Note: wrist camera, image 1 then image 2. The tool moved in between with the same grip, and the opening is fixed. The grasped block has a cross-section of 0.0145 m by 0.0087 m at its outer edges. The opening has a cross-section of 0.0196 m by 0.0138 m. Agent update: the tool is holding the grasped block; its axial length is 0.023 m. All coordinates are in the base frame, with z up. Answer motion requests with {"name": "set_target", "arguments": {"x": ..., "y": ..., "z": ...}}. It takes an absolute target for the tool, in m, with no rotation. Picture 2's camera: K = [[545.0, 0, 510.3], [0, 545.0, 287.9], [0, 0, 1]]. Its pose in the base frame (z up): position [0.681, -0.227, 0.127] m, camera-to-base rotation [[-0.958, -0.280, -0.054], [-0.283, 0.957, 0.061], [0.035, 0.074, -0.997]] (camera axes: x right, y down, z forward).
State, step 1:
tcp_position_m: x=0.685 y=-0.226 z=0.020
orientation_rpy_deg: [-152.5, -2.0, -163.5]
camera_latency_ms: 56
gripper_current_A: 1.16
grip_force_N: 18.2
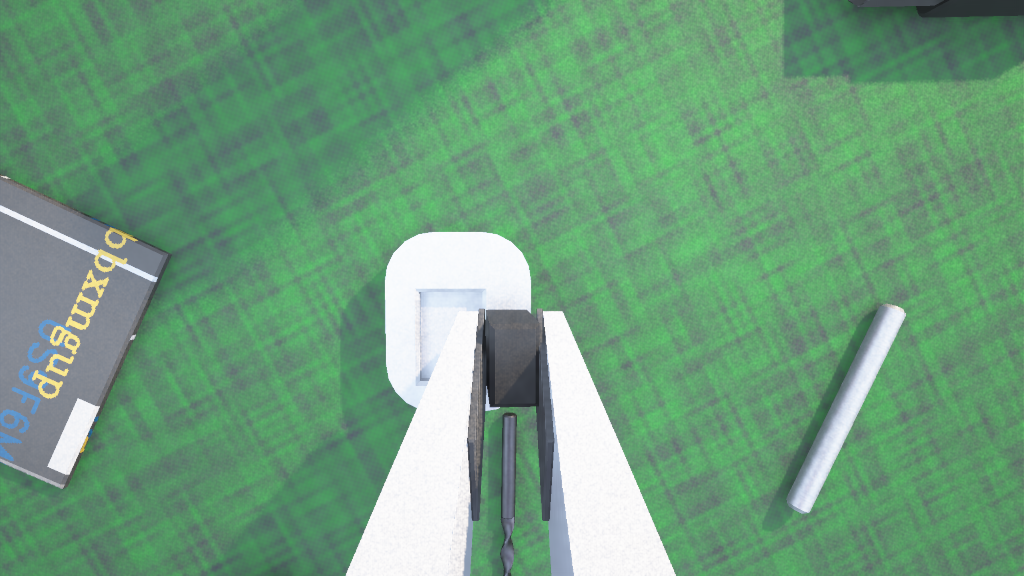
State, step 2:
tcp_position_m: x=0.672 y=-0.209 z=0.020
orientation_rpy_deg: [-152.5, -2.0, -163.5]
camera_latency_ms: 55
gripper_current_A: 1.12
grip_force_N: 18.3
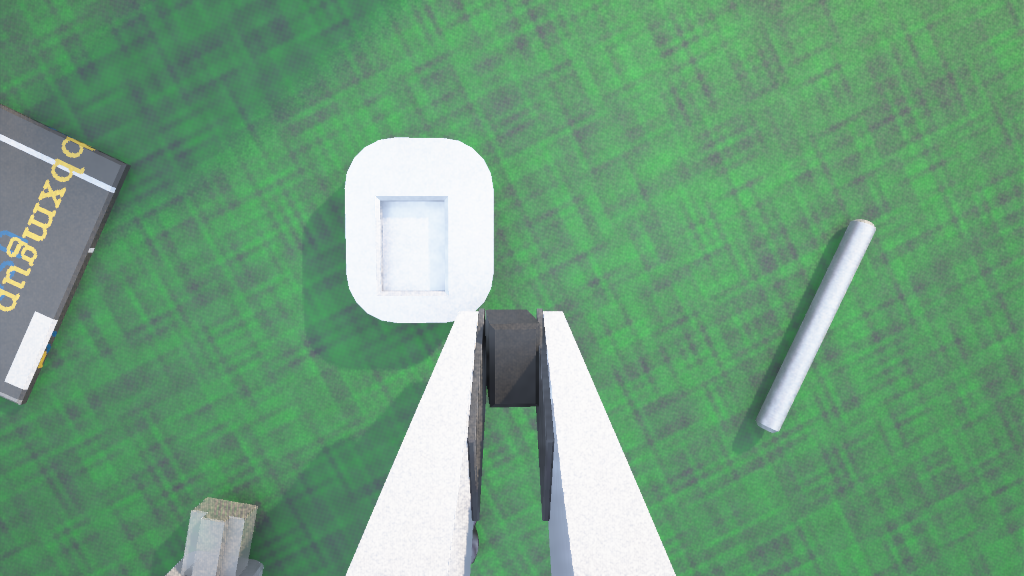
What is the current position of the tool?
x=0.672 y=-0.209 z=0.020

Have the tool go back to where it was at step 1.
{"name": "set_target", "arguments": {"x": 0.685, "y": -0.226, "z": 0.020}}
